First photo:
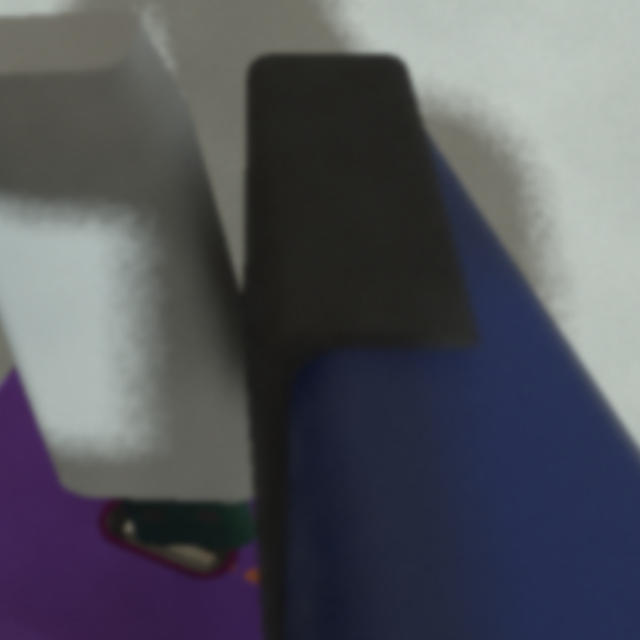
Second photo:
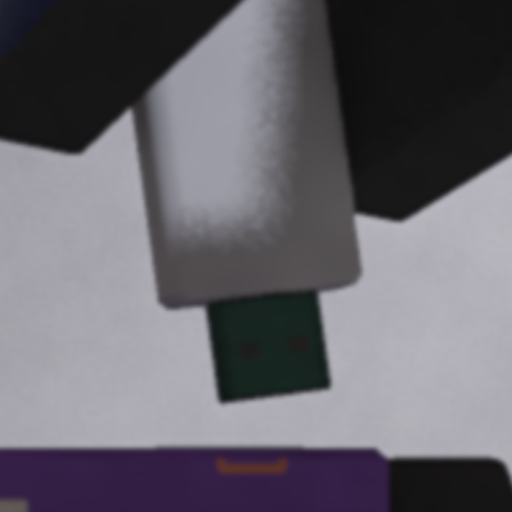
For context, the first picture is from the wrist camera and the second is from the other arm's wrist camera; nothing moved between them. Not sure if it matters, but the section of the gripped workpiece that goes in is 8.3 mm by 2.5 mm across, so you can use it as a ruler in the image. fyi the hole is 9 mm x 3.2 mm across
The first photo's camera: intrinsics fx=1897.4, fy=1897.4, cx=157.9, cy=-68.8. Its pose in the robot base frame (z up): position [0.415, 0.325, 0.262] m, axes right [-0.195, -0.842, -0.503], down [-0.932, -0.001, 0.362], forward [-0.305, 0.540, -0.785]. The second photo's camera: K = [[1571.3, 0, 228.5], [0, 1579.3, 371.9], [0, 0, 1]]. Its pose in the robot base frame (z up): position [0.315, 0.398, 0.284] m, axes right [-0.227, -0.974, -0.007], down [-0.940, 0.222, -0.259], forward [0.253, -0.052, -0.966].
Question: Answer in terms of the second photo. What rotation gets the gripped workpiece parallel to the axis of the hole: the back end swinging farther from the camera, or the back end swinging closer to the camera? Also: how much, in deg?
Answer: 1° farther

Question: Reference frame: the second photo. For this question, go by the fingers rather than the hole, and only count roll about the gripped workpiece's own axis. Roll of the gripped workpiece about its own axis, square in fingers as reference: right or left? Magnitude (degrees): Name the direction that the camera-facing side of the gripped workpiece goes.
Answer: 13° left

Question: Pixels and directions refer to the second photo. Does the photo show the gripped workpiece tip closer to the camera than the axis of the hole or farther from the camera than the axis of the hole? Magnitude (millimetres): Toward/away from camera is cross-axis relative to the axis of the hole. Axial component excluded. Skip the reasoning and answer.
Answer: 1 mm closer

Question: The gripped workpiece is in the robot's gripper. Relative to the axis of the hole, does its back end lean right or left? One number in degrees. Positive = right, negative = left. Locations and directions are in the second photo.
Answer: -8

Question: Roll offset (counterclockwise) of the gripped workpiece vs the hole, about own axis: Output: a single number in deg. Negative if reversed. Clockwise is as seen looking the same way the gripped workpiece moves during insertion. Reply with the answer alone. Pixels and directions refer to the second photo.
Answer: 16

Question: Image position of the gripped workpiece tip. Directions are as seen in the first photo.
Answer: (195, 534)

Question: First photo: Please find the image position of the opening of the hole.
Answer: (168, 535)

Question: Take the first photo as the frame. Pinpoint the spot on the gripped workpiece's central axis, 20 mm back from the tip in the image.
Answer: (122, 312)

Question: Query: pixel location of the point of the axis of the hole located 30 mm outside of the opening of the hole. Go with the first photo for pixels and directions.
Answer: (116, 211)

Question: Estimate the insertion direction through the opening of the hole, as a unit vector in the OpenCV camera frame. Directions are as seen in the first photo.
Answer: [0.10, 0.81, 0.58]

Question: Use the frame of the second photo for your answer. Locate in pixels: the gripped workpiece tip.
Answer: (275, 397)

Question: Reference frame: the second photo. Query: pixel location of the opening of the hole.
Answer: (229, 447)

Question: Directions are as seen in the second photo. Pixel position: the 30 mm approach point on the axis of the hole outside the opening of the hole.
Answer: (229, 21)

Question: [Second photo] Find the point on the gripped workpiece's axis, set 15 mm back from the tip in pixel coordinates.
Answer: (245, 182)

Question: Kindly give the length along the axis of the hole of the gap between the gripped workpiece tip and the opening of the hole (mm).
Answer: 3

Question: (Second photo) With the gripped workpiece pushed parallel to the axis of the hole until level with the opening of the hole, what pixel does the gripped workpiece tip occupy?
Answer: (275, 447)

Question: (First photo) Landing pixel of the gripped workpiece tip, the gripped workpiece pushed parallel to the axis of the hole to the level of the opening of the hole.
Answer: (200, 566)
